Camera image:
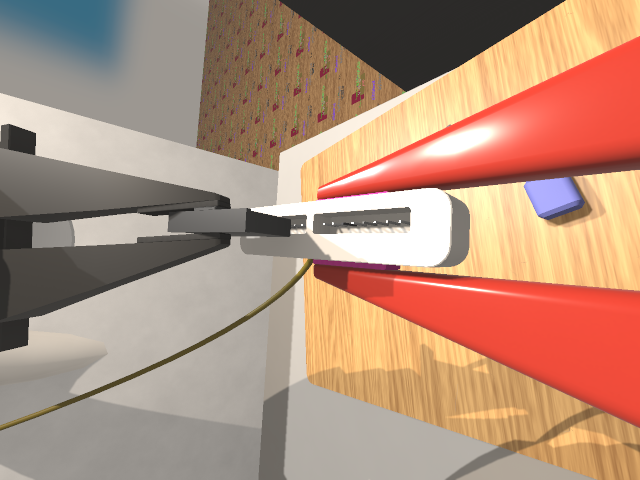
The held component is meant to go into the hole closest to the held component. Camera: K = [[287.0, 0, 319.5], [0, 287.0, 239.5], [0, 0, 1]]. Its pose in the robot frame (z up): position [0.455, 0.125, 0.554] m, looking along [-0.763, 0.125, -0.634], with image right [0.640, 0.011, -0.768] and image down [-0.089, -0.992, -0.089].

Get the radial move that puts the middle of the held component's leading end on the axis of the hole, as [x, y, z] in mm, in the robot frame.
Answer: [3.3, 1.6, -0.4]
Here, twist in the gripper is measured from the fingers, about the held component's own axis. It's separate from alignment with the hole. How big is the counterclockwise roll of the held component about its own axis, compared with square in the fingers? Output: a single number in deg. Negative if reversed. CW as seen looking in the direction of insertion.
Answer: -4
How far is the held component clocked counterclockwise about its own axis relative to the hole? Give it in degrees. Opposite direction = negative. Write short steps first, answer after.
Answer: Across its leading end, its midline runs from (253, 236) to (254, 220)
Matched to the hole, that would run from (253, 236) to (254, 220)
So it's rolled about 0°
Answer: 0
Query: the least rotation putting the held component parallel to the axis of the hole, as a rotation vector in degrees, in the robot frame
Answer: [-1, -12, 0]
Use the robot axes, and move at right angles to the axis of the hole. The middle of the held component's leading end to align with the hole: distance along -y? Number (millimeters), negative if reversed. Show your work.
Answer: Move down in the image ≈ -2.2 mm, along [-0.18, -0.98, -0.01]
Move farther from the camera ≈ -3.0 mm, along [-0.97, 0.18, 0.14]
y: -2.2 × -0.98 + -3.0 × 0.18 = 1.6 mm
Answer: -1.6
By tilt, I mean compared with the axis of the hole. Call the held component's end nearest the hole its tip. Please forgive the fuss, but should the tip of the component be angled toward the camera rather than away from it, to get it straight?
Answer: Yes
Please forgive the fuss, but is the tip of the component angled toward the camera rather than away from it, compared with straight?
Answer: No
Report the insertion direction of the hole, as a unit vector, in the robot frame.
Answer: [-0.14, 0.04, -0.99]
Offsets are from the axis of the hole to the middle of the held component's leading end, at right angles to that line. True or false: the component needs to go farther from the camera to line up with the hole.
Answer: False
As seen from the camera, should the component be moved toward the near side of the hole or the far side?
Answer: near
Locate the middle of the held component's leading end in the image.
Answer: (254, 228)
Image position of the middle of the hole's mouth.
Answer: (274, 225)
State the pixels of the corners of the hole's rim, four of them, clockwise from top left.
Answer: (249, 218), (307, 214), (306, 234), (248, 234)
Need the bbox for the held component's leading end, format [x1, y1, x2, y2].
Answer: [221, 219, 291, 237]
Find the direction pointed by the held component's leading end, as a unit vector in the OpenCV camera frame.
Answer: [0.50, 0.06, 0.87]
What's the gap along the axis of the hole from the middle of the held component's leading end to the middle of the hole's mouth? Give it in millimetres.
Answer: 7.9 mm
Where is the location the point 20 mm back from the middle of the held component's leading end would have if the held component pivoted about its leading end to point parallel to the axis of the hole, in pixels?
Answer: (206, 222)
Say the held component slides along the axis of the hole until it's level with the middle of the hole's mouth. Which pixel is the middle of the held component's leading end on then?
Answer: (269, 230)
